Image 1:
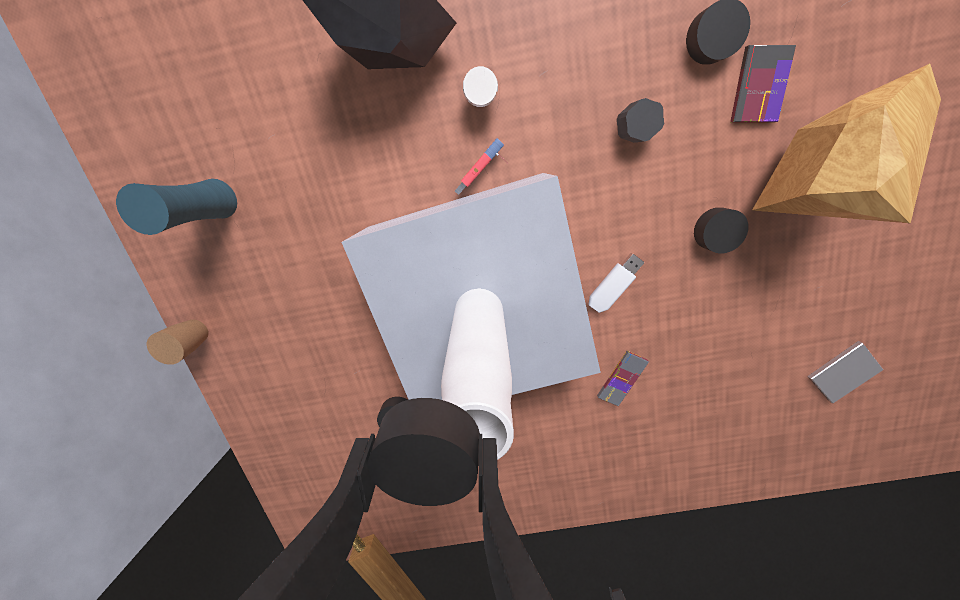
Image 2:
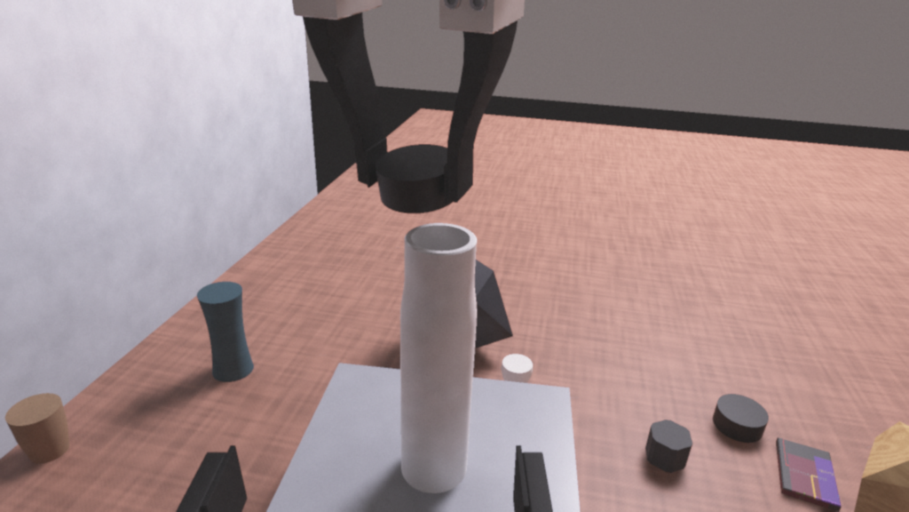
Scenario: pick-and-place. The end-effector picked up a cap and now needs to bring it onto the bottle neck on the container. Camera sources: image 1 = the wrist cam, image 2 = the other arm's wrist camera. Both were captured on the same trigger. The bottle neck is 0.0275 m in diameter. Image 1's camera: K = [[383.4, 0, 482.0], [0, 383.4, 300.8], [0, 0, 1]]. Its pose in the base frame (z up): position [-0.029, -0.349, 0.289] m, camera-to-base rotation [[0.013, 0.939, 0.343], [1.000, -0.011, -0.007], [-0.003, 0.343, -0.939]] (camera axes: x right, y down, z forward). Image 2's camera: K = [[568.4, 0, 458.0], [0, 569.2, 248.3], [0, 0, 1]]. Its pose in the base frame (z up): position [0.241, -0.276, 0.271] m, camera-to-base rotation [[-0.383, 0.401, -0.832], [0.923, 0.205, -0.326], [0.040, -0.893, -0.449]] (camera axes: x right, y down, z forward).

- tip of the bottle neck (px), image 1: x=475, y=436
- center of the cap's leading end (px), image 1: x=430, y=434
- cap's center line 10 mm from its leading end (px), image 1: x=424, y=461
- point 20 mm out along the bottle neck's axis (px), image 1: x=473, y=480
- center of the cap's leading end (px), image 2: x=420, y=193
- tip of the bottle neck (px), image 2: x=440, y=237
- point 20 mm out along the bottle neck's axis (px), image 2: x=442, y=187
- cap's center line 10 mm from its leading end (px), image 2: x=417, y=170
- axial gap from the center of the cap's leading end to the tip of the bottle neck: 12 mm
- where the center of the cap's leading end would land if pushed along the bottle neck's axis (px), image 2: x=420, y=220
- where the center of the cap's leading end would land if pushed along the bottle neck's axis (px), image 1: x=434, y=411

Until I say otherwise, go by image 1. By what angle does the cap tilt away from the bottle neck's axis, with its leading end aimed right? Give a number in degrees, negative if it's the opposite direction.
1.4

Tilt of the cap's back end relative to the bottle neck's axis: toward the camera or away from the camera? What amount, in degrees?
away, 9.8°

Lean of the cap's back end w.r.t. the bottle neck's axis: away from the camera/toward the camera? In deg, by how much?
away, 9.8°

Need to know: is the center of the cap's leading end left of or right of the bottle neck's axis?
left

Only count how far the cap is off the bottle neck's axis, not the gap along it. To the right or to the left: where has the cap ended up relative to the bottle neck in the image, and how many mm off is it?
To the left, 15 mm

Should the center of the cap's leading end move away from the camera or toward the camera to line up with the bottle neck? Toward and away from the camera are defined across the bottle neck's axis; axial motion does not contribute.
away
